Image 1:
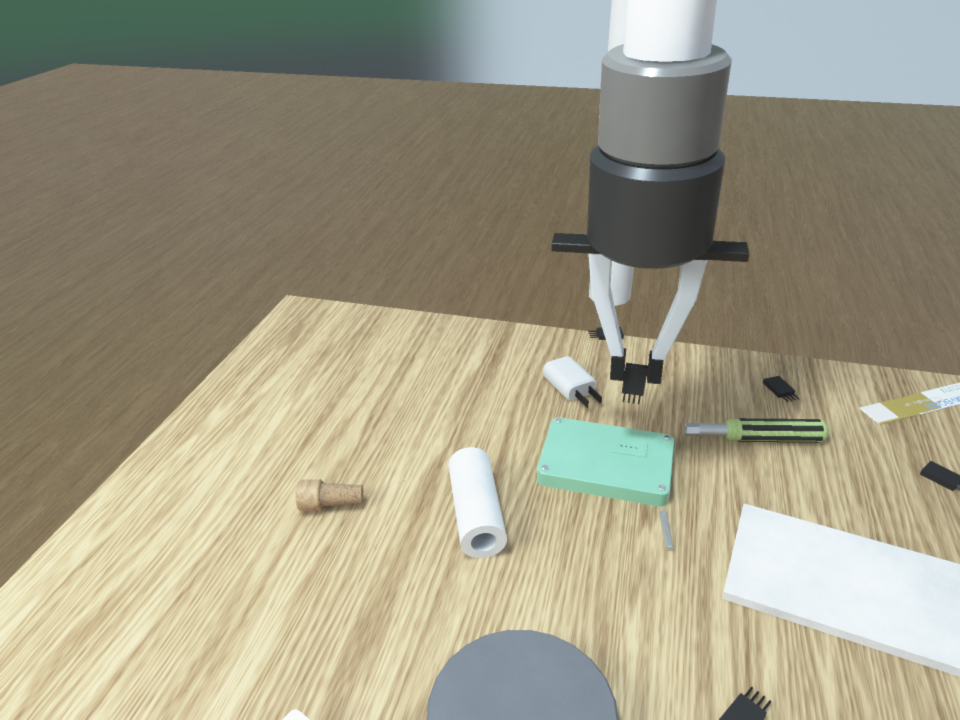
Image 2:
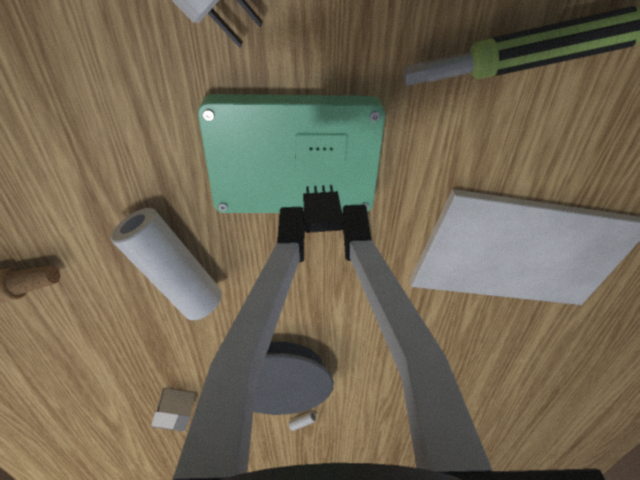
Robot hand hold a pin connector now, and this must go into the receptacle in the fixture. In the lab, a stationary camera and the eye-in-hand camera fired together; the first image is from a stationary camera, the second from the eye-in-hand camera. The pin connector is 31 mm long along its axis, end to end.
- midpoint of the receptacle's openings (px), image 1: [628, 446]
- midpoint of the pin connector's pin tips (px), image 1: [630, 402]
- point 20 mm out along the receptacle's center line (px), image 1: [631, 425]
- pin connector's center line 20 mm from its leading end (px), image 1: [634, 379]
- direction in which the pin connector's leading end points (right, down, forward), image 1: [-0.02, 0.85, 0.52]
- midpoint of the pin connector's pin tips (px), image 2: [319, 186]
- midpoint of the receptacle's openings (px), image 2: [321, 148]
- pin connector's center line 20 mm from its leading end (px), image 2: [322, 211]
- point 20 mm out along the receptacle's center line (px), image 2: [322, 168]
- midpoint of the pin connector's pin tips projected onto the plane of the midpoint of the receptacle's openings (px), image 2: [316, 145]
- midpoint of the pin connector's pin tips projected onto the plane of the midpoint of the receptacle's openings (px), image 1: [625, 444]
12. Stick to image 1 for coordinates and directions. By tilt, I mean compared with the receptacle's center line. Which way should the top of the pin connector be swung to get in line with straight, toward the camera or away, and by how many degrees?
Toward the camera, 3°
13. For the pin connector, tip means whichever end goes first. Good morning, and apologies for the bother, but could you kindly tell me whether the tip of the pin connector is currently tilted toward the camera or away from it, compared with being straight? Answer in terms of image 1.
Toward
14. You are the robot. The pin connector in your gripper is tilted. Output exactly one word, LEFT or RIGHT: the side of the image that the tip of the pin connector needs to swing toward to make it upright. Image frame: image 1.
RIGHT
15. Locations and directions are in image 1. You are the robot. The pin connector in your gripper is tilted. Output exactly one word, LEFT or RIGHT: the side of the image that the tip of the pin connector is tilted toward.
LEFT
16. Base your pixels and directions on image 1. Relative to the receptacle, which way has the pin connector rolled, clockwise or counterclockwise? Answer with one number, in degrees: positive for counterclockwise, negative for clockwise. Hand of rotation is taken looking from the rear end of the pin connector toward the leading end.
+3
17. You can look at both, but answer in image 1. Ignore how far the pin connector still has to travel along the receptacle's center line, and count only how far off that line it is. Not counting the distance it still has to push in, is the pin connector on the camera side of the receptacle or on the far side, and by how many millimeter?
On the far side, 1.8 mm.
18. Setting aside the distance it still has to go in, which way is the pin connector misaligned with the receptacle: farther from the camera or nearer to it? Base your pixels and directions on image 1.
Farther
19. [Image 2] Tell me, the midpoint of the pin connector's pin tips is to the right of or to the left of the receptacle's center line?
left
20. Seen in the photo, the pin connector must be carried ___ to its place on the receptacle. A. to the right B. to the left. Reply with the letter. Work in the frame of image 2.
A
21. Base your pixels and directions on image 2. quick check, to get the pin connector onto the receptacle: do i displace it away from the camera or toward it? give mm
away from the camera, 2.0 mm
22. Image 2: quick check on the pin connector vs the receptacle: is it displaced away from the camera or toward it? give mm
toward the camera, 2.0 mm
